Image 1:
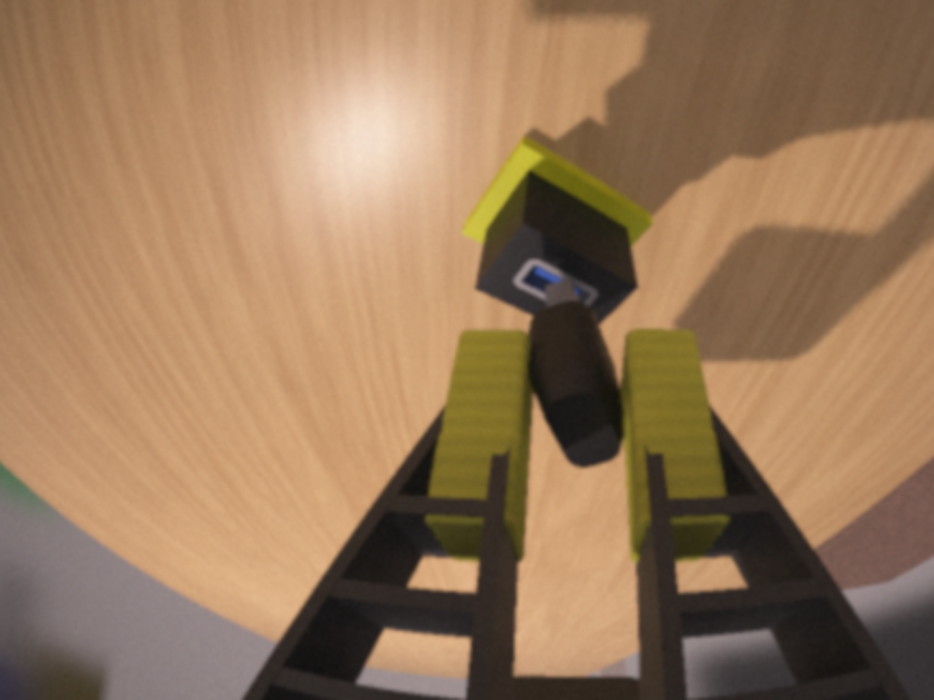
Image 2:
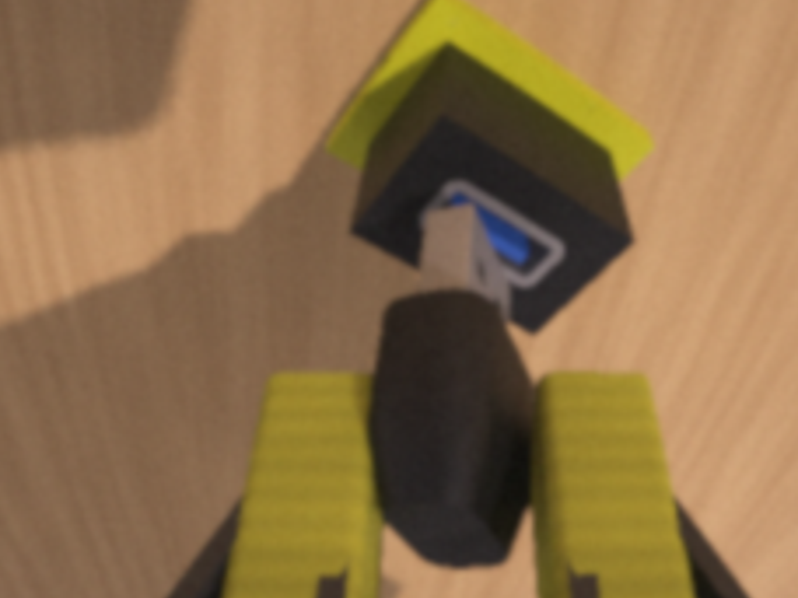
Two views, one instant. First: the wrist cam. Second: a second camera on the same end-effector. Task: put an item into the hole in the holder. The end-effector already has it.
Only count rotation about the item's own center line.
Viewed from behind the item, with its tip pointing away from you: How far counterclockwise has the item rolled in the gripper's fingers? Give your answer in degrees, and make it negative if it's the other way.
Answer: 19
